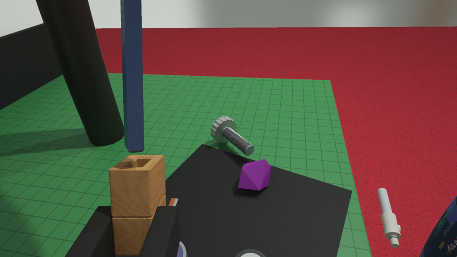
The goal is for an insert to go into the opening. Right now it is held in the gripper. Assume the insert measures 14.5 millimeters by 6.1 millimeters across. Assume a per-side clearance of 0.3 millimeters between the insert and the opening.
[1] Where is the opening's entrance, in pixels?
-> [139, 161]
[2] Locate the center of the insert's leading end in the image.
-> [134, 149]
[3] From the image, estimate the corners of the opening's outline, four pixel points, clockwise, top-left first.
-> [125, 166], [137, 157], [151, 157], [141, 166]
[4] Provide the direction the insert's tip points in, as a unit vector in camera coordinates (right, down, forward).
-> [-0.03, 0.99, 0.14]
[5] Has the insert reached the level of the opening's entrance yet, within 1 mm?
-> no
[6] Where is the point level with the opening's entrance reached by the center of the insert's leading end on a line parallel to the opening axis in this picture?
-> [134, 165]
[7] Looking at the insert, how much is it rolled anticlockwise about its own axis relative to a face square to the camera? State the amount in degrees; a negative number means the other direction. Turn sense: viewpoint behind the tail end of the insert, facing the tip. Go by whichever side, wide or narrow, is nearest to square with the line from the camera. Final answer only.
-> 7
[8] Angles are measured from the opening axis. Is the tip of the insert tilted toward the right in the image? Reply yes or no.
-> no
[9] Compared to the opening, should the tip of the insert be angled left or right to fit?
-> Right.
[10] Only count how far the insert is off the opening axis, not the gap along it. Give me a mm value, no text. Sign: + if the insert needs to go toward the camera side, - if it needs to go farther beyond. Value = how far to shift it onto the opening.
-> -4.8
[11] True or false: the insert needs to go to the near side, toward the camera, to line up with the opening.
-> False
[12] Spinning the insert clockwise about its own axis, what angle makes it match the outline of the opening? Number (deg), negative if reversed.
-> 26
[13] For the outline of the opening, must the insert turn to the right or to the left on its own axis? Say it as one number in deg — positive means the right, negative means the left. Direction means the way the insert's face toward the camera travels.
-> -26
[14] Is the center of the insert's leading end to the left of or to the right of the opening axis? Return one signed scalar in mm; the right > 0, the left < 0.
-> -1.8
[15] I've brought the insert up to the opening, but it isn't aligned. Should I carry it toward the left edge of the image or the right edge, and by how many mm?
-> The right edge, 1.8 mm
